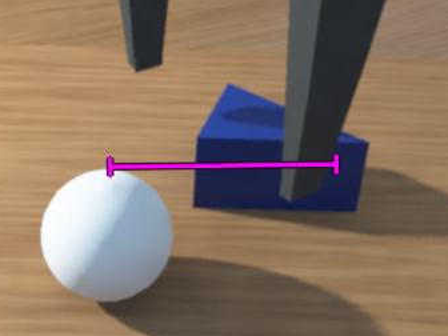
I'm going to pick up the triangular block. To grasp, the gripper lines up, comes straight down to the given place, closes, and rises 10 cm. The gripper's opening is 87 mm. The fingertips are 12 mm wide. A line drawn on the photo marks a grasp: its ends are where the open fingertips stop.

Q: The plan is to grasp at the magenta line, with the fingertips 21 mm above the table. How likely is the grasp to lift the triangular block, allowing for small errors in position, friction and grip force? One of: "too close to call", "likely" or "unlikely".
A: unlikely
